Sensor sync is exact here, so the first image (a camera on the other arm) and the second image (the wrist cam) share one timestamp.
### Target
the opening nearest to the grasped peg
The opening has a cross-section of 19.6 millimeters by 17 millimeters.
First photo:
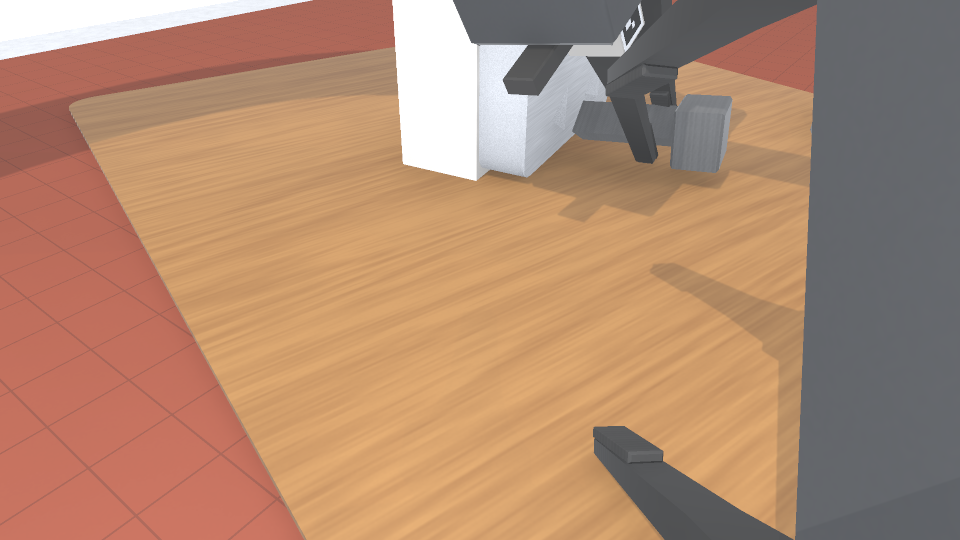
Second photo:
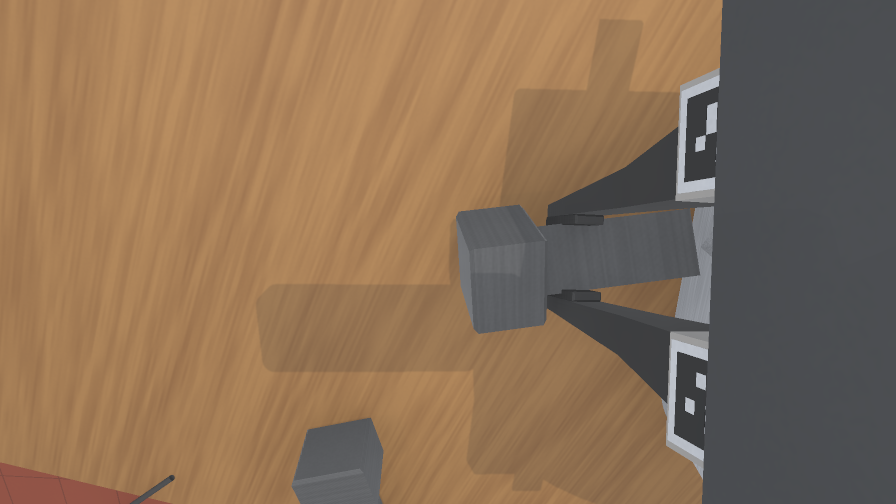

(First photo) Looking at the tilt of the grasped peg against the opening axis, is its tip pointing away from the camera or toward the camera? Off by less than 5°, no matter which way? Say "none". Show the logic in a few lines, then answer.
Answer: If it were straight, the grasped peg would be seen about 73° from end-on
It's seen about 73° from end-on
Its tail end leans 73 - 73 = 0°
=> none

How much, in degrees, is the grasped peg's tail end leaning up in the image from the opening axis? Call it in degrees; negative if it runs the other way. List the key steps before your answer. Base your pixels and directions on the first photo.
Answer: Tip at (579, 123)
50 mm back along its center line: (701, 132)
If it were straight, that would be at (698, 145)
The difference has a component of 12.8 px up in the image
At about 2.6 px/mm, that's 12.8 / 2.6 = 4.9 mm
Its tail end leans asin(4.9 / 50) = 6° that way, so its tip points down in the image
=> 6

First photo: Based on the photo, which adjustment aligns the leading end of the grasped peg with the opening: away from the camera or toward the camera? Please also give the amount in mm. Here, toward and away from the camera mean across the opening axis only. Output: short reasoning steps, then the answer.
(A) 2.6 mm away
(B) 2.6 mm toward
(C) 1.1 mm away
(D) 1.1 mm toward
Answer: The first photo: tip at (579, 123), opening at (561, 112)
The second photo: tip at (684, 243), opening at (722, 243)
Let g be the gap along the axis, d the offset away from the first photo's camera, and s the offset downward in the first photo
s ≈ 3.2 mm
In the first photo it looks 8.3 mm out along the axis: 0.95 g + 0.32 d = 8.3
In the second photo it looks -0.6 mm across the axis (down is positive): 0.68 d - 0.74 s = -0.6
Solving: g = 7.9 mm, d = 2.6 mm
=> B
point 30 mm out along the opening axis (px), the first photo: (630, 124)
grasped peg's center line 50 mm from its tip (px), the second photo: (499, 266)
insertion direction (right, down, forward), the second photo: [1.00, -0.05, 0.01]
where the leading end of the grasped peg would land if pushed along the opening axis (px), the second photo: (714, 241)
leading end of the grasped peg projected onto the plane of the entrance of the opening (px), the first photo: (562, 120)
